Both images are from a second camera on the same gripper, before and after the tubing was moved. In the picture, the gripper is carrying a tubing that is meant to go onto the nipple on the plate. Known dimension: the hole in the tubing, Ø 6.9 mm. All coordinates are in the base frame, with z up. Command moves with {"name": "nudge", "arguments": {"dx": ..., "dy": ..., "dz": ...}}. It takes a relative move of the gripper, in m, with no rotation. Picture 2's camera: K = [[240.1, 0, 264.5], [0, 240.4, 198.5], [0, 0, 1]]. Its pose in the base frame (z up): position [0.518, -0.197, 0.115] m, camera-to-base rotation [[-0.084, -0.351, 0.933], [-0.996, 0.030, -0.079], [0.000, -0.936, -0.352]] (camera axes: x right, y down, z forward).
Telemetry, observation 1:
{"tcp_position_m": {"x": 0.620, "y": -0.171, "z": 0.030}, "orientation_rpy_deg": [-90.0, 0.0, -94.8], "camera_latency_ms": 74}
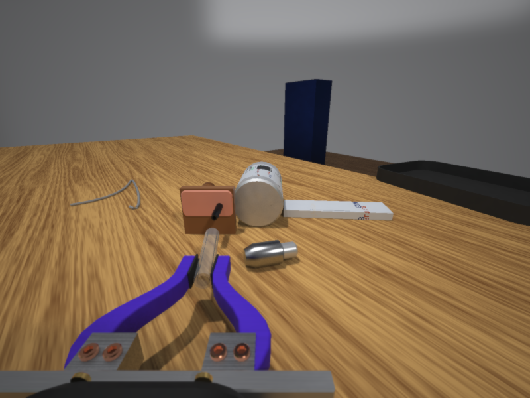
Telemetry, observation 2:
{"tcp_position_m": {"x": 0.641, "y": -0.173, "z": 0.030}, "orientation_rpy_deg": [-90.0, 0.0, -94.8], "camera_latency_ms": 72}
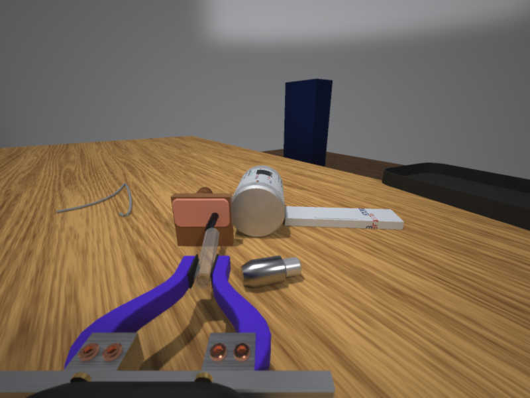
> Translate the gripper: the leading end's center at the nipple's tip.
{"name": "nudge", "arguments": {"dx": 0.003, "dy": 0.003, "dz": 0.002}}
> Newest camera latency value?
72 ms
